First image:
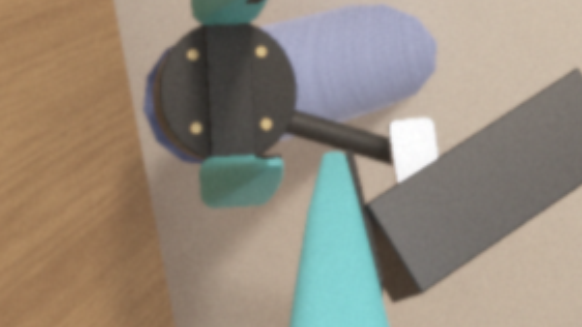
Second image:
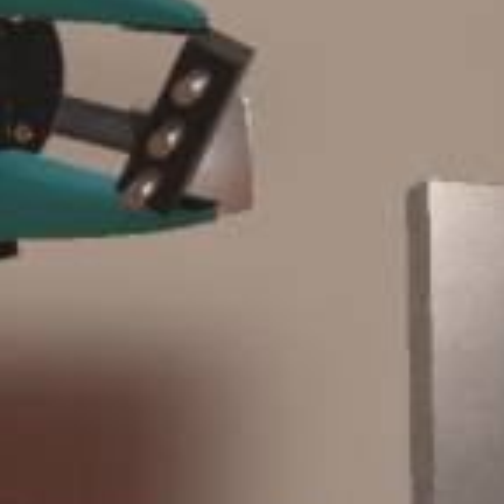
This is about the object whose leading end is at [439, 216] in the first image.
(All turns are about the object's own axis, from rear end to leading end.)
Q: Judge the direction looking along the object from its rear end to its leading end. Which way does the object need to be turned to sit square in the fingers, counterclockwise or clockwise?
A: Clockwise

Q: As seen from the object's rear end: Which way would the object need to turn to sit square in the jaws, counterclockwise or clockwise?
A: Clockwise
